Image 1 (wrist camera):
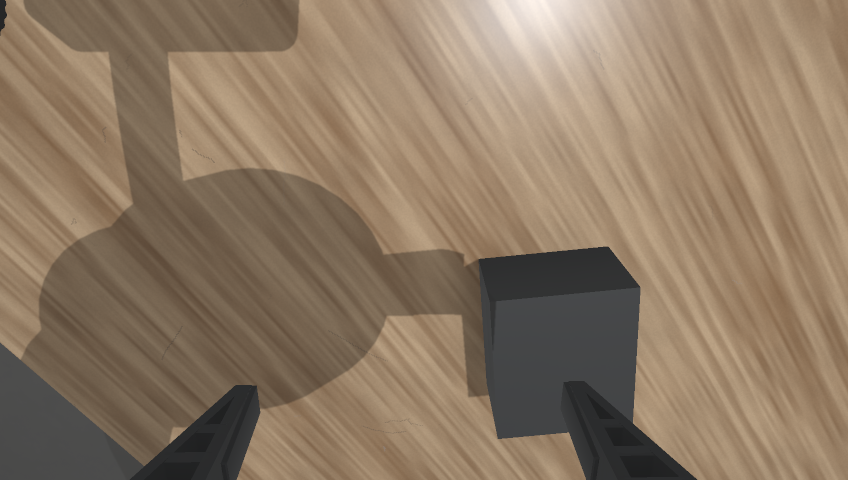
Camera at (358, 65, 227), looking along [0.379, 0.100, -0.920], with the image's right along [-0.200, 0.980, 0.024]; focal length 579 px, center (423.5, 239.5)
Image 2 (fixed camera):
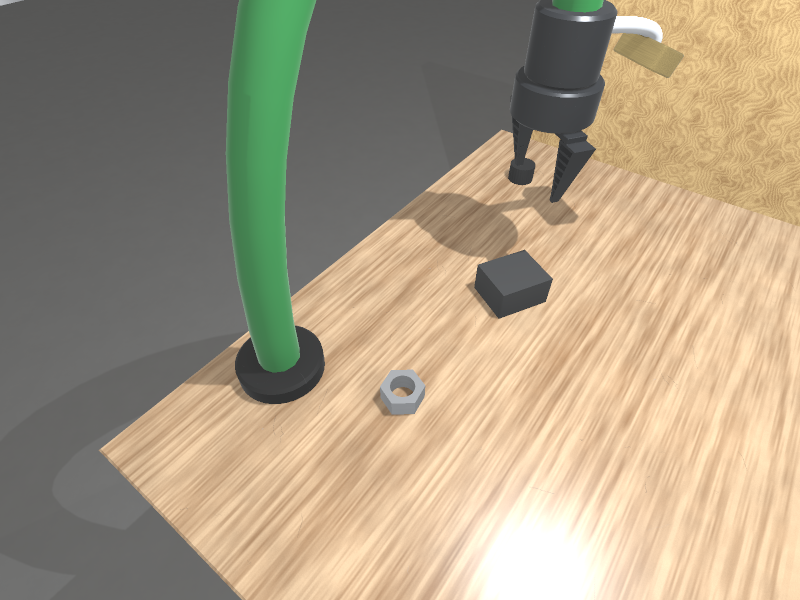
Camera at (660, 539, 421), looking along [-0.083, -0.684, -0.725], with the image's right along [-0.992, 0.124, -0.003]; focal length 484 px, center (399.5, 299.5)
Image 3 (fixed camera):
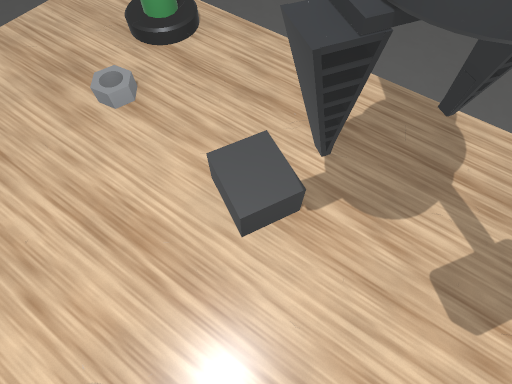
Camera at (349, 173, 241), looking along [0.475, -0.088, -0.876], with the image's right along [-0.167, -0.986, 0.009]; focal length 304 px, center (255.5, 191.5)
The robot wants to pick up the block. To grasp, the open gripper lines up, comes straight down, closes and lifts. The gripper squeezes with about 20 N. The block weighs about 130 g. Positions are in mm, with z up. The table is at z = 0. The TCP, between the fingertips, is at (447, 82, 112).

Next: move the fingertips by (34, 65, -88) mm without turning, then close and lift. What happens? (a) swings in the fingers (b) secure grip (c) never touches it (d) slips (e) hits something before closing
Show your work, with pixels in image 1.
Open fingertips: (459, 350) and (635, 348)
Their height above the table: 23 mm
Way in: clear.
The fingers overlap it by 15 mm from their tips.
Width at the pads: 56 mm
Once gripped, the pads press on it about 5° from head-on.
Weight: about 130 g
Center of mass: (553, 341), 1 mm horizontally from the middle of where it's gripped
The pads can hold that.
Answer: b

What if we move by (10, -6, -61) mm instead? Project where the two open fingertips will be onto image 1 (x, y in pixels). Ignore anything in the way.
(280, 305) and (493, 303)

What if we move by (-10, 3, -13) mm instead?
(287, 338) and (573, 335)

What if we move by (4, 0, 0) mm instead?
(257, 411) and (557, 407)

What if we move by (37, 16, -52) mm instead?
(330, 395) and (539, 392)

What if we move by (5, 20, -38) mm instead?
(352, 342) and (589, 340)
